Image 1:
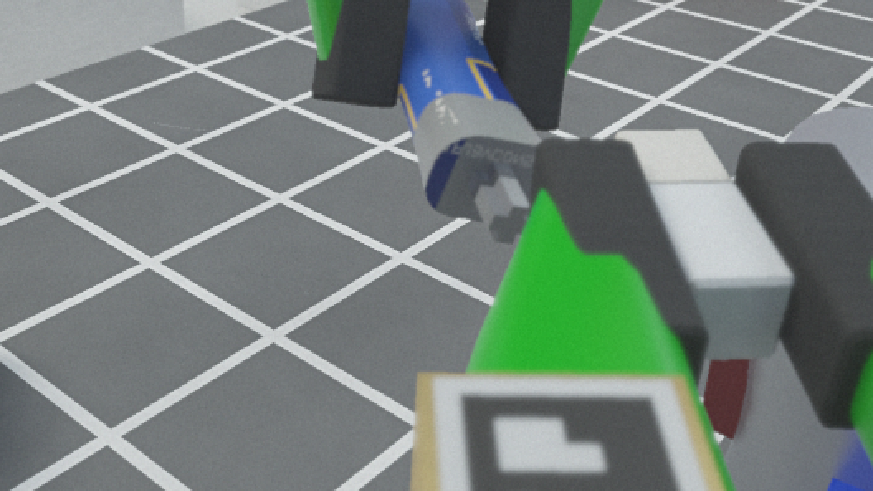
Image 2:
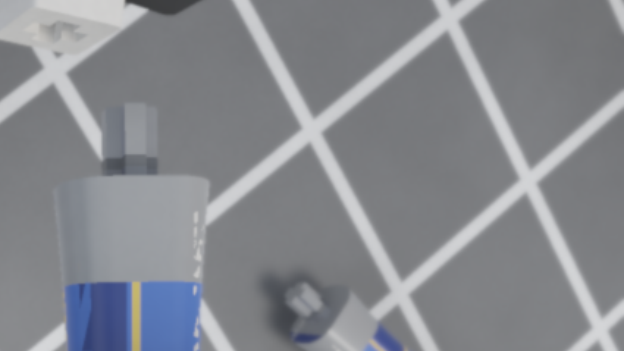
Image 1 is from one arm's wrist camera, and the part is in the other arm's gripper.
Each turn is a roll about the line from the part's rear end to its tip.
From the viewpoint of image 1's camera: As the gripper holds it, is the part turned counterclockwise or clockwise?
clockwise
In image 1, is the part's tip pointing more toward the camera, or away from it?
toward
